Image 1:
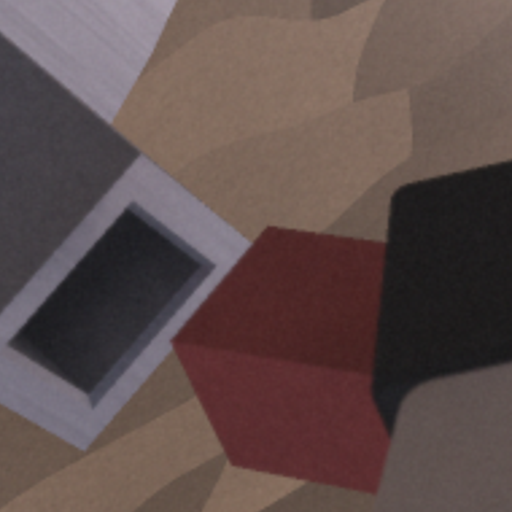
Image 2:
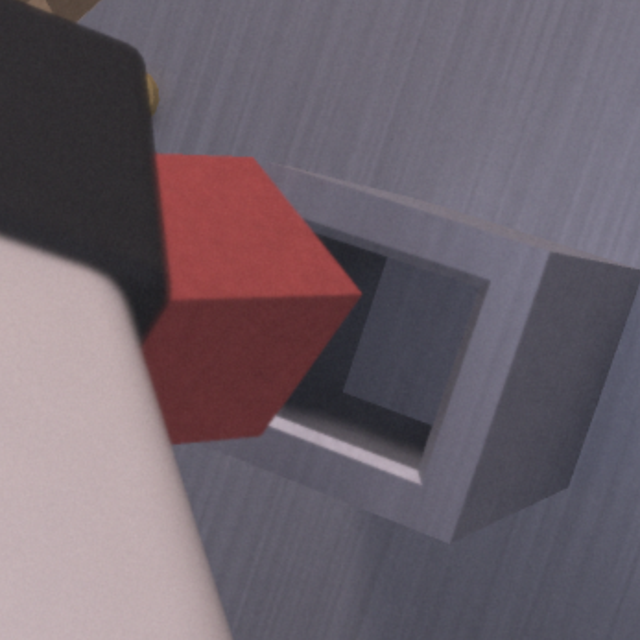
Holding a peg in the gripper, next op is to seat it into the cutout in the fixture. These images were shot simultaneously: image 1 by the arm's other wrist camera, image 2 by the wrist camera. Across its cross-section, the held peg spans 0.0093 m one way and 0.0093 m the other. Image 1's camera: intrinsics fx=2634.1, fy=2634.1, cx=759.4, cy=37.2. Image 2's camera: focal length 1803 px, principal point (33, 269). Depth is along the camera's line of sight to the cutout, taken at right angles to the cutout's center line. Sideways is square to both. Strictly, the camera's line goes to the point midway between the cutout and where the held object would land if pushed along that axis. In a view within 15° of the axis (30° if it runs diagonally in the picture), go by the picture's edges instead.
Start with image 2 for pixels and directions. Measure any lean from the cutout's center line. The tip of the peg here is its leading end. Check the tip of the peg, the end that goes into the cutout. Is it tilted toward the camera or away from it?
Toward the camera
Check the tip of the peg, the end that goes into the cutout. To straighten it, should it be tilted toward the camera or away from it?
Away from it
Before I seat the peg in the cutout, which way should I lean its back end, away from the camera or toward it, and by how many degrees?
Toward the camera, by 26 degrees.
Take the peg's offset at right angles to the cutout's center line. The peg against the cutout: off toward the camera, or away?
away
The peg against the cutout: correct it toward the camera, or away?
toward the camera
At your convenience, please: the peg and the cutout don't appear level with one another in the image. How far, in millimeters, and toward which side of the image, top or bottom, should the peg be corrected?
Toward the bottom, 2.5 mm
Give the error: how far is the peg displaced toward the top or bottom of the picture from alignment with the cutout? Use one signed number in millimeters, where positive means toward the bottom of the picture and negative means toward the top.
-2.5 mm
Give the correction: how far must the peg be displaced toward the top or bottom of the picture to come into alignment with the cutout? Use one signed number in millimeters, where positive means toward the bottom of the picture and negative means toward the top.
+2.5 mm
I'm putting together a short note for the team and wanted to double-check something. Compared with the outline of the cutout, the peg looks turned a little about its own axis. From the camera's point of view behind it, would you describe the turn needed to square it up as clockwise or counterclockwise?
Counterclockwise
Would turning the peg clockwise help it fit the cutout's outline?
No.
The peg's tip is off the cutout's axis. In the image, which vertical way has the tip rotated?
Up
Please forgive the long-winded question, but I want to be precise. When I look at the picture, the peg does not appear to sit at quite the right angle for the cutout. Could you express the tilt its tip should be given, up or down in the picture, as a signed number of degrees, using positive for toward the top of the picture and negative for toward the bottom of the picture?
-2°
